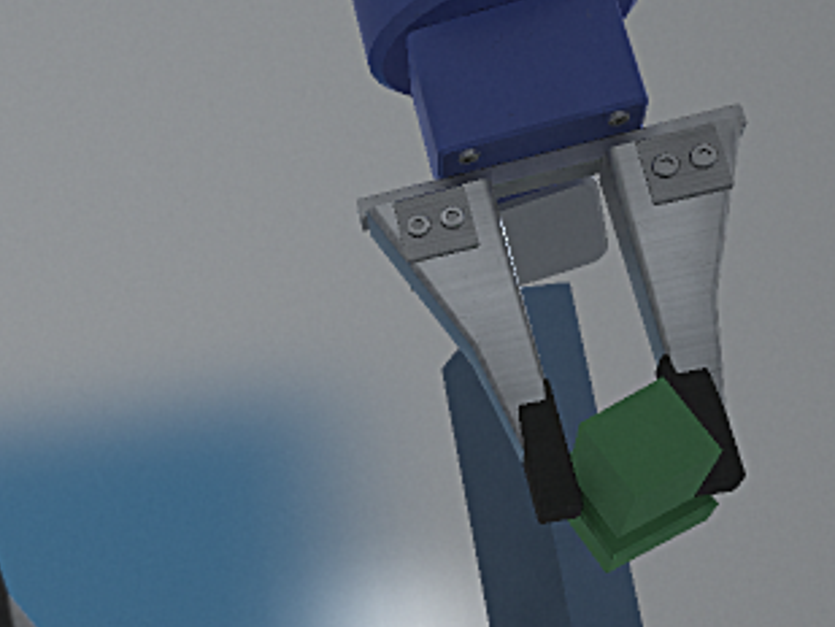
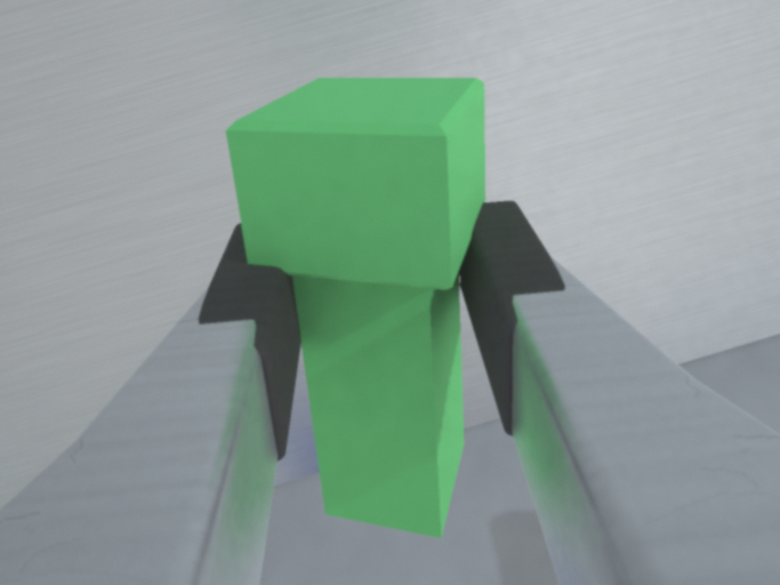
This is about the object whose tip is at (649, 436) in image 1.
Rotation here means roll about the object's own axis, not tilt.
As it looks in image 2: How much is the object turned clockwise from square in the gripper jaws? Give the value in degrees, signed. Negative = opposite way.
20

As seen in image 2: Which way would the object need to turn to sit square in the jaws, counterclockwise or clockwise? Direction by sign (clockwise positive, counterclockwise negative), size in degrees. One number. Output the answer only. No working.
-20

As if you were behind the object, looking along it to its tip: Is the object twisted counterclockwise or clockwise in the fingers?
clockwise

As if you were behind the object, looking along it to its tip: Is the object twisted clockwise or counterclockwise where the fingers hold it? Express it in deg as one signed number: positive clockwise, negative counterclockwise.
20
